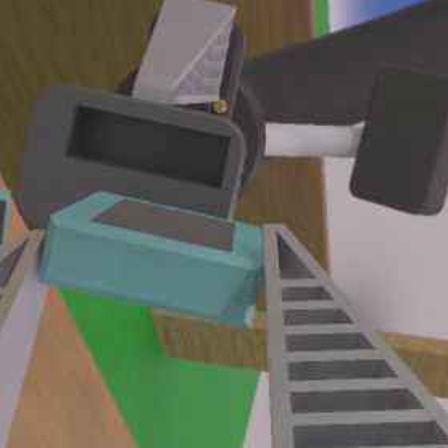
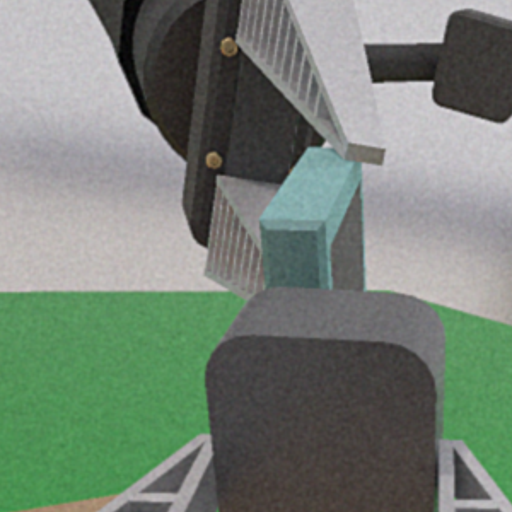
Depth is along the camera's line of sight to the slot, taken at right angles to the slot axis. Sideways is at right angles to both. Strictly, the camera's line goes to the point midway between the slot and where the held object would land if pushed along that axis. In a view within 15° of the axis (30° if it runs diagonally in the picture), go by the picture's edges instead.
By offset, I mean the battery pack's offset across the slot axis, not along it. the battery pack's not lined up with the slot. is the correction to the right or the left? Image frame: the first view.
to the left
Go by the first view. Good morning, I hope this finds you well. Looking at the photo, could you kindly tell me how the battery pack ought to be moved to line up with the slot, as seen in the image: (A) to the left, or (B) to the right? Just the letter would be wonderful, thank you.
A
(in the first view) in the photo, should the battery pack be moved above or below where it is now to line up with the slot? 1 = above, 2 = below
1
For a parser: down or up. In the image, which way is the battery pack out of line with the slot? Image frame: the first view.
down
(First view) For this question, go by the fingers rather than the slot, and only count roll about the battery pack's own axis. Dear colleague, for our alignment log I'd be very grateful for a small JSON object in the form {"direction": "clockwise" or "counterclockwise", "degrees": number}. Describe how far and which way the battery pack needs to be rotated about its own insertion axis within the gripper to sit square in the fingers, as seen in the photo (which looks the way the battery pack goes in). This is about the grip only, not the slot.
{"direction": "counterclockwise", "degrees": 14}
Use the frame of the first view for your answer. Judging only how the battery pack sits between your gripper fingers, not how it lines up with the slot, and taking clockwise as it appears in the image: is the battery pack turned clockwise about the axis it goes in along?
Yes
